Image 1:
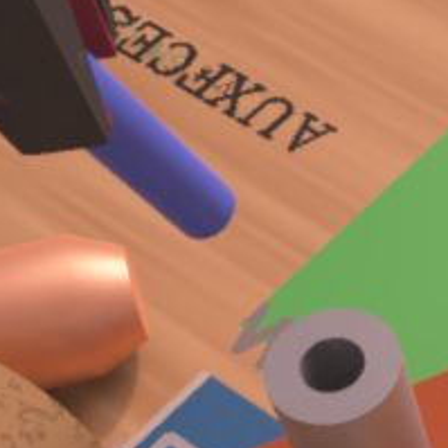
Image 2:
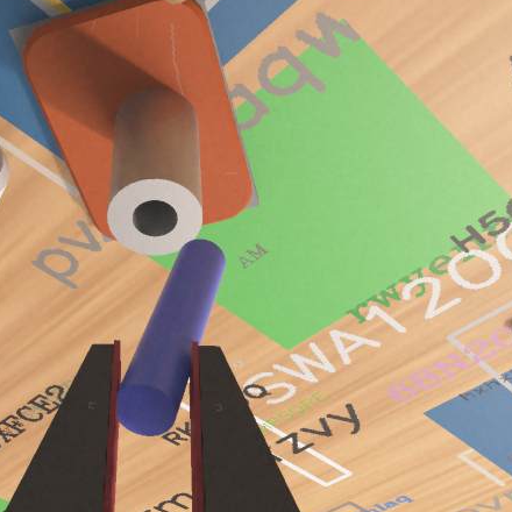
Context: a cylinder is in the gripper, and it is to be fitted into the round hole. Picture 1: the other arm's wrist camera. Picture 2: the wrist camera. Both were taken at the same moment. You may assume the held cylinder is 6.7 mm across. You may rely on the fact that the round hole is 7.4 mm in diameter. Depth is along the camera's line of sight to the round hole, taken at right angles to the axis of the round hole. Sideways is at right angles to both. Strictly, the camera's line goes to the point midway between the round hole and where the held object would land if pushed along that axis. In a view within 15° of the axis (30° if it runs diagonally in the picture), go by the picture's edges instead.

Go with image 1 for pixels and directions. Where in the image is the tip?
(205, 209)

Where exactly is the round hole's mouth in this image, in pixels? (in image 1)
(332, 365)

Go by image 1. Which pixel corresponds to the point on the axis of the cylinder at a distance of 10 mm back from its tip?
(156, 165)

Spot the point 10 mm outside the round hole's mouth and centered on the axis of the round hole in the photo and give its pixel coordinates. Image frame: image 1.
(312, 311)

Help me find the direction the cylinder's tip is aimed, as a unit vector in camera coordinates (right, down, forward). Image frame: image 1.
[0.29, 0.29, 0.91]

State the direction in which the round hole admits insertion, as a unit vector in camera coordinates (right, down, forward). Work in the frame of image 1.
[0.10, 0.52, 0.85]

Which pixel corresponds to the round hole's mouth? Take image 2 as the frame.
(155, 218)

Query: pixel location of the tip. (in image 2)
(201, 261)

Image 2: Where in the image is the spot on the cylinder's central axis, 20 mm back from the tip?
(172, 338)

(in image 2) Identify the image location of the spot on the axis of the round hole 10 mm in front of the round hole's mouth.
(154, 258)

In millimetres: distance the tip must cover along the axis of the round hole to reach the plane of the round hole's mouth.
20.7 mm

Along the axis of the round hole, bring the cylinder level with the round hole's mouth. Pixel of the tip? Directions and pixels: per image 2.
(197, 174)

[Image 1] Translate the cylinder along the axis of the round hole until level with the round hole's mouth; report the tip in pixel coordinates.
(254, 327)

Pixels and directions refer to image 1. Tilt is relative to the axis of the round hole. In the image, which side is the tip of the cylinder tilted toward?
Right

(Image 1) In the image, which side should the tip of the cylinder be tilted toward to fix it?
Left

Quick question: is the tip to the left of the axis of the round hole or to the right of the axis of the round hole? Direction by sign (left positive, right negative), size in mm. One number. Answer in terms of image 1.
6.5

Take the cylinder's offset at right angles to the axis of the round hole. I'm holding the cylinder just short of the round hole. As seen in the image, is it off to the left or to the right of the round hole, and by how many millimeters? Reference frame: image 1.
To the left, 6.5 mm

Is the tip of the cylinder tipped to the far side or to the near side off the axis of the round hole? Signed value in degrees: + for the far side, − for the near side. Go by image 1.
9

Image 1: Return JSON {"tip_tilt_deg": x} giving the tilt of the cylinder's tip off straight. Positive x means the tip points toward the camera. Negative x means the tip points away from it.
{"tip_tilt_deg": -9}

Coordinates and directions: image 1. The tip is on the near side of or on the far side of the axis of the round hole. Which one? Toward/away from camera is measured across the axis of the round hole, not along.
far side

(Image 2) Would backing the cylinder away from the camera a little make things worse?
No

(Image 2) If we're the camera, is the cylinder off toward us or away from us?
toward us
